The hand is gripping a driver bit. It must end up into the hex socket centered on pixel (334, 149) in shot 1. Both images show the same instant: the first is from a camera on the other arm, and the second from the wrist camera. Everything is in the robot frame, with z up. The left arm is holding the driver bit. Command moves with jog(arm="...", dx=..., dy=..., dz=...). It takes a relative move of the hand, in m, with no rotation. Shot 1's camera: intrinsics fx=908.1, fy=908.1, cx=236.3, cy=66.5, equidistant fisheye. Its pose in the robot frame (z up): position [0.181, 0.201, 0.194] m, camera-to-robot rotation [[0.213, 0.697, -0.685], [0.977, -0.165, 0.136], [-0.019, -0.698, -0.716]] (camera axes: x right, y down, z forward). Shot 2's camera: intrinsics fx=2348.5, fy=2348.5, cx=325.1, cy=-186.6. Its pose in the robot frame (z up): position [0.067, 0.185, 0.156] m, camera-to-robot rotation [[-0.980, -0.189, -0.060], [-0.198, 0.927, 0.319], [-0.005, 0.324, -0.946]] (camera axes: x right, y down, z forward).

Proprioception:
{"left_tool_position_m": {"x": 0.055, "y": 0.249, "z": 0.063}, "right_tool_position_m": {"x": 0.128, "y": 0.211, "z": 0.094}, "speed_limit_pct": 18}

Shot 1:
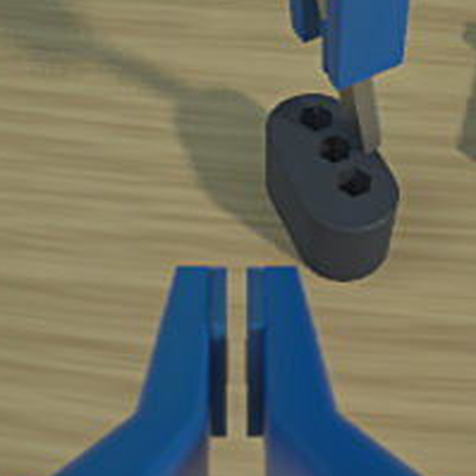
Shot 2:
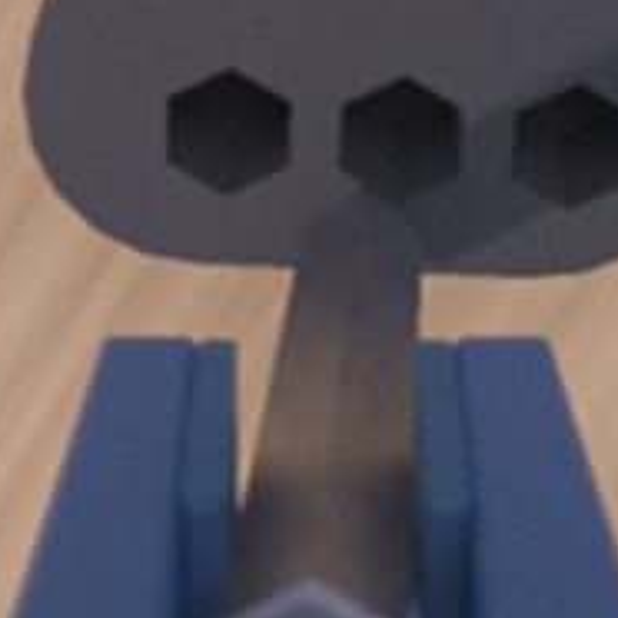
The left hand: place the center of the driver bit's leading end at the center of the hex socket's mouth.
jog(arm="left", dx=-0.001, dy=-0.007, dz=-0.002)

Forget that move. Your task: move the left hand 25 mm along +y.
jog(arm="left", dx=0.000, dy=0.025, dz=0.000)
